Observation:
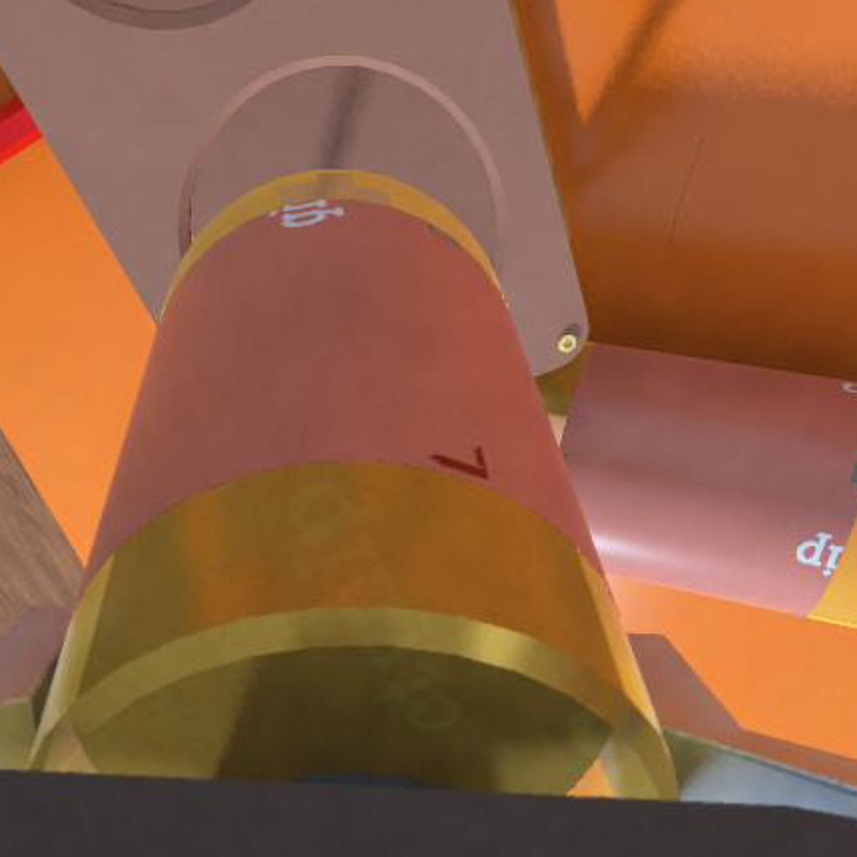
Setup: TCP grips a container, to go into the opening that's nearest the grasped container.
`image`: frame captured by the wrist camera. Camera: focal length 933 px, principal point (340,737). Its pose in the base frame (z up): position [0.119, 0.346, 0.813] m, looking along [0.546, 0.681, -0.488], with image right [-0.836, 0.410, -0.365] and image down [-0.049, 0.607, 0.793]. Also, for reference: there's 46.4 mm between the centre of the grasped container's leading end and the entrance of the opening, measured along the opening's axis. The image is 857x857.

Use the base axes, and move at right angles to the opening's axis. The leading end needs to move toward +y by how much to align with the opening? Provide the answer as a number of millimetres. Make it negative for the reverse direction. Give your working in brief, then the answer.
Move to the right ≈ -0.5 mm, along [-0.81, 0.49, -0.32]
Move away from the viewer ≈ -0.1 mm, along [0.45, 0.87, 0.18]
y: -0.5 × 0.49 + -0.1 × 0.87 = -0.3 mm
Answer: -0.3
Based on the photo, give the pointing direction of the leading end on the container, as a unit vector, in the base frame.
[0.43, 0.03, -0.90]
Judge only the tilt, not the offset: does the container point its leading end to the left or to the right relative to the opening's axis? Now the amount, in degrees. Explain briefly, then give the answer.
Leading end at (335,360)
50 mm back along its center line: (339,510)
If it were straight, that would be at (321,528)
The difference has a component of 16.5 px to the right
At about 6.91 px/mm, that's 16.5 / 6.91 = 2.4 mm
Its rear end leans asin(2.4 / 50) = 3° that way, so its leading end points to the left
Answer: Left, 3°
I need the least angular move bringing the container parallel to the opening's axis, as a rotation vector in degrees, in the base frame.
[-2, 4, -1]
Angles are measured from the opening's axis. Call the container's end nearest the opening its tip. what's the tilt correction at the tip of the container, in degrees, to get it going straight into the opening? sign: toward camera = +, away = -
+4°
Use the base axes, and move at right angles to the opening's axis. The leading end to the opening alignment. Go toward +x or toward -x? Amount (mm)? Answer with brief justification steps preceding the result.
Move to the right ≈ -0.5 mm, along [-0.81, 0.49, -0.32]
Move away from the viewer ≈ -0.1 mm, along [0.45, 0.87, 0.18]
x: -0.5 × -0.81 + -0.1 × 0.45 = 0.4 mm
Answer: +x, 0.4 mm
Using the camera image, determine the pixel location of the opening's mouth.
(341,252)
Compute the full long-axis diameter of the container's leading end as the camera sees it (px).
323 px
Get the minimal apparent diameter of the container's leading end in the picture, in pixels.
319 px
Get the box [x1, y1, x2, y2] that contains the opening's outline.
[188, 68, 497, 395]
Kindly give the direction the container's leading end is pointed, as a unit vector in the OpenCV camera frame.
[-0.02, -0.71, 0.70]
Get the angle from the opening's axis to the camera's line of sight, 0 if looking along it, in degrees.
22°
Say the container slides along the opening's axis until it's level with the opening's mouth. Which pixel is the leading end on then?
(344,253)
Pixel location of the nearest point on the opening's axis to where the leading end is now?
(332,359)
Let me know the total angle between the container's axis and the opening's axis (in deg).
5°
